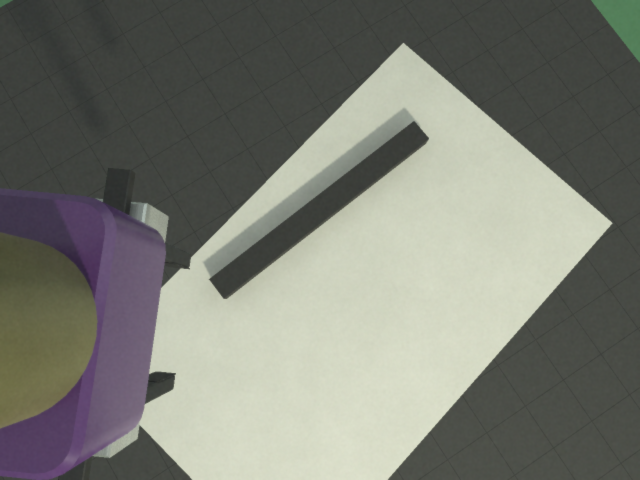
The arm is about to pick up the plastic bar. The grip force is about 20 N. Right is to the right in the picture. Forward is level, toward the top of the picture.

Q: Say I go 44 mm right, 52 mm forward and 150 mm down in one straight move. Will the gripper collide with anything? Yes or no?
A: No
